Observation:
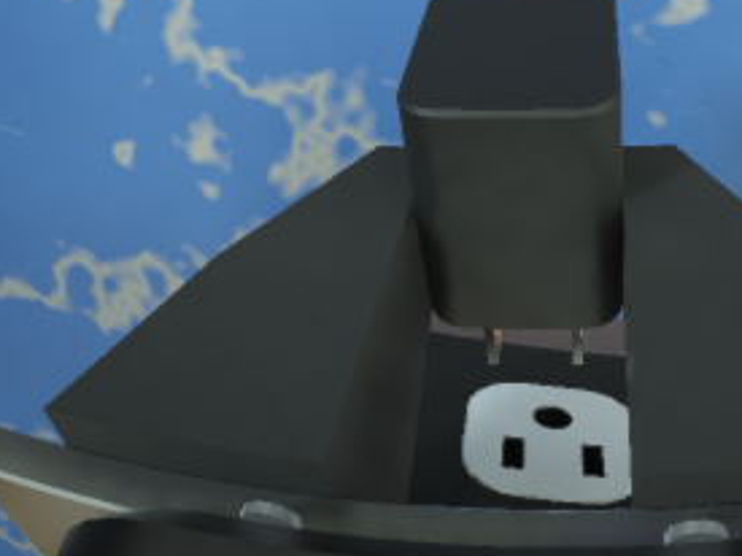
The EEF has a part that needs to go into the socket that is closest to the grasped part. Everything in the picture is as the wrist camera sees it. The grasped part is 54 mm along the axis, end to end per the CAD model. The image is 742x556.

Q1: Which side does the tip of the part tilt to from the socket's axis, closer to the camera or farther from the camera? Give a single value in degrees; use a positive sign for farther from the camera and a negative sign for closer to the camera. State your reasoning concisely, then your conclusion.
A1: If it were straight, the part would be seen about 58° from end-on
It's seen about 42° from end-on
Its tail end leans 58 - 42 = 16° closer to the camera, so its tip points farther from the camera
=> +16

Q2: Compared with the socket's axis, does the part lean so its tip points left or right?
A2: Right

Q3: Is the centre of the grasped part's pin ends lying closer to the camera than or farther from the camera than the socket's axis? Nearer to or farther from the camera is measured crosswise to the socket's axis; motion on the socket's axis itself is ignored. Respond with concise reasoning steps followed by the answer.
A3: Tip at (538, 327), socket at (552, 437)
Gap along the axis ≈ 20.6 mm
Pushed straight in, it lands at (521, 423)
Its miss has a component of 8.7 px farther from the camera
Scale that way ≈ 3.52 px/mm
Offset = 8.7 / 3.52 = 2.5 mm
=> Farther

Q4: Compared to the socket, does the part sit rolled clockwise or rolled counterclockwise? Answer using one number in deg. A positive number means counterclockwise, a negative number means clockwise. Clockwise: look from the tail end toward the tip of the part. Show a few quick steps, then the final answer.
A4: Across its tip, its midline runs from (493, 326) to (583, 326)
Matched to the socket, that would run from (493, 327) to (583, 326)
So it's rolled about 1° clockwise
=> -1

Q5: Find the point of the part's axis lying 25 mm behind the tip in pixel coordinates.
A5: (528, 212)

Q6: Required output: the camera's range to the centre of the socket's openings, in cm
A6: 15.7 cm

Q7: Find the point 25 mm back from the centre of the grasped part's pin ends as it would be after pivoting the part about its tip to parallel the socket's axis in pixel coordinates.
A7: (561, 189)
